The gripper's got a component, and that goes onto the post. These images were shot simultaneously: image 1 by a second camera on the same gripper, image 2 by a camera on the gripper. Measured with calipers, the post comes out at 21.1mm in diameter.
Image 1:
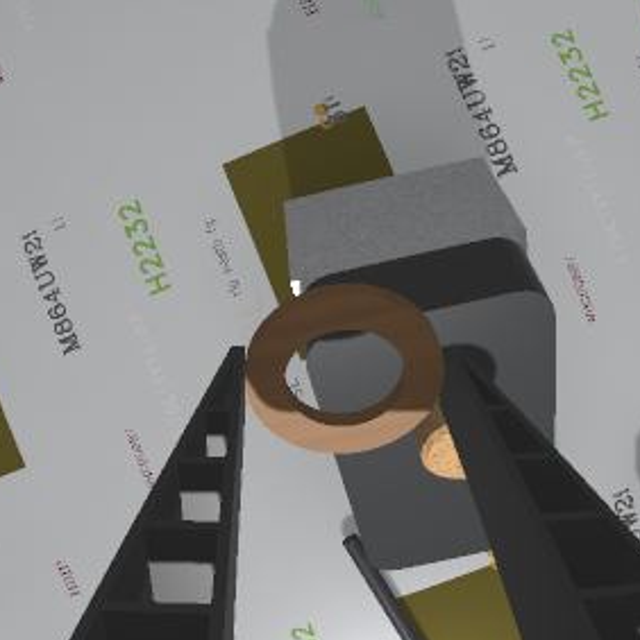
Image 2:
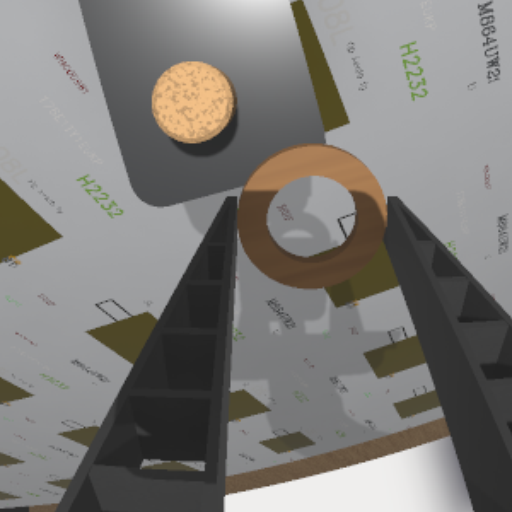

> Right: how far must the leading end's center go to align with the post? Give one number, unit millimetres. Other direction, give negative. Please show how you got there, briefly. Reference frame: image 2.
Leading end at (311, 215), post at (191, 102)
Gap along the axis ≈ 1.9 mm
Pushed straight on, it lands at (310, 213)
Its miss has a component of 120.5 px right
Scale that way ≈ 3.93 px/mm
Offset = 120.5 / 3.93 = 30.7 mm
Answer: -30.7
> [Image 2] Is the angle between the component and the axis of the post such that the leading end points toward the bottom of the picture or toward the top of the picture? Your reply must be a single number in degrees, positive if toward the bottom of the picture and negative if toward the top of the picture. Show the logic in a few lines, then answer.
Leading end at (311, 215)
10 mm back along its center line: (315, 228)
If it were straight, that would be at (314, 225)
The difference has a component of 3.7 px toward the bottom of the picture
At about 4.06 px/mm, that's 3.7 / 4.06 = 0.9 mm
Its back end leans asin(0.9 / 10) = 5° that way, so its leading end points toward the top of the picture
Answer: -5
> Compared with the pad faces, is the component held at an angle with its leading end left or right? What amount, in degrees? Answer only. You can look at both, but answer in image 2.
0 deg
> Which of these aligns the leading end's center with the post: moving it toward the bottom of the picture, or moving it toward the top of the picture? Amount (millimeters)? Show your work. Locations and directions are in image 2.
Leading end at (311, 215), post at (191, 102)
Gap along the axis ≈ 1.9 mm
Pushed straight on, it lands at (310, 213)
Its miss has a component of 111.9 px toward the bottom of the picture
Scale that way ≈ 3.89 px/mm
Offset = 111.9 / 3.89 = 28.8 mm
Answer: 28.8 mm up
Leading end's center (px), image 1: (343, 367)
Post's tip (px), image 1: (467, 453)
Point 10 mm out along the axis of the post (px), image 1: (476, 487)
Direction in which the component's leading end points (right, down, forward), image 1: [0.00, -0.59, 0.81]
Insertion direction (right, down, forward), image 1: [-0.03, -0.66, 0.75]
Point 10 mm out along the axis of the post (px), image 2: (184, 103)
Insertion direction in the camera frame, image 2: [0.03, -0.21, 0.98]
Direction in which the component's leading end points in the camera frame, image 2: [0.00, -0.30, 0.95]
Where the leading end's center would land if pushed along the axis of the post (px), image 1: (342, 360)
